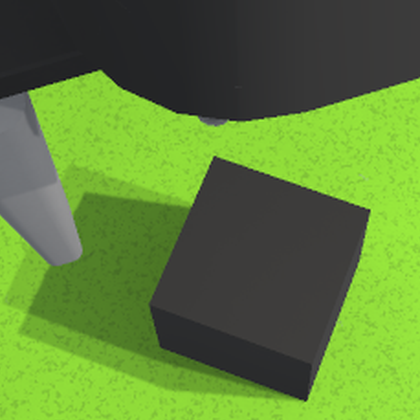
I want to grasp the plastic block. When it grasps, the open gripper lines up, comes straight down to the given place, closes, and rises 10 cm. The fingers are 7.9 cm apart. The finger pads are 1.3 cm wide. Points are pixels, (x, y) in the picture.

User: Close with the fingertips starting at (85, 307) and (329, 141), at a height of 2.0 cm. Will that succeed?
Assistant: No
